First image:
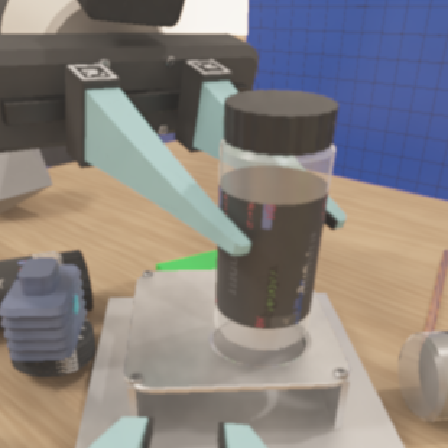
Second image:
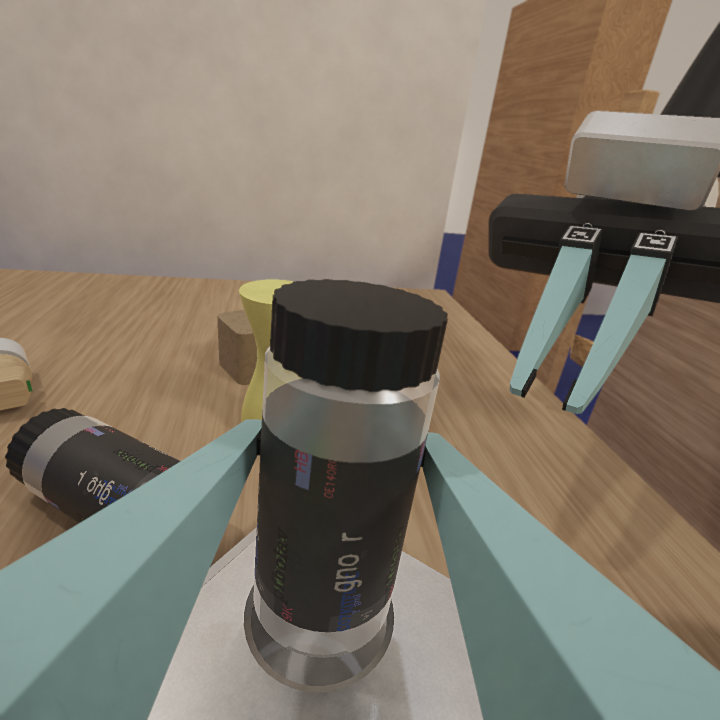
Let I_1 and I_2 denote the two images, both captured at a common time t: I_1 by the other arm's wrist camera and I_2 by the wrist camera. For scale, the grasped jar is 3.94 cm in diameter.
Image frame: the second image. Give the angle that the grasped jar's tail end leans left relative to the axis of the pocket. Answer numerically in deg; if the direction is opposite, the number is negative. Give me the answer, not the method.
-1.4
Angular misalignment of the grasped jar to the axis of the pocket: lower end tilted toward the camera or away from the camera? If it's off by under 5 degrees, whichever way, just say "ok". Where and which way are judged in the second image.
ok
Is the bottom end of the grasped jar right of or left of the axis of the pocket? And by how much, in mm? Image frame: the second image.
Right, 0.1 mm
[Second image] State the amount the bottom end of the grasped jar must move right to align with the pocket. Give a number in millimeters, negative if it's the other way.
-0.1
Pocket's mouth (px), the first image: (259, 337)
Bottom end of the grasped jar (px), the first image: (260, 325)
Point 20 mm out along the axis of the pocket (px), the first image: (262, 296)
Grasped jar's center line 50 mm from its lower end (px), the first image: (270, 213)
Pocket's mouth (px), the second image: (320, 608)
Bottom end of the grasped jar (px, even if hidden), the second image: (322, 593)
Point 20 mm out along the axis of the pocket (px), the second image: (324, 563)
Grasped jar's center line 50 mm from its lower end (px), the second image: (341, 452)
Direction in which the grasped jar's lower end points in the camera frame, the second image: [-0.13, 0.91, 0.39]
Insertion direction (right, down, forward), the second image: [-0.10, 0.89, 0.45]
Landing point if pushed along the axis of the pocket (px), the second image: (320, 607)
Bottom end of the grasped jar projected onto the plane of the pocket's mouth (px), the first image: (260, 337)
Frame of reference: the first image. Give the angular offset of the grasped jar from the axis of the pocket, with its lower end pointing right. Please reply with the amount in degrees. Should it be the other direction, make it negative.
-1.4
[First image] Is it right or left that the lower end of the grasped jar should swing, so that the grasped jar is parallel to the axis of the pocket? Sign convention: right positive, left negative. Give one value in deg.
1.4
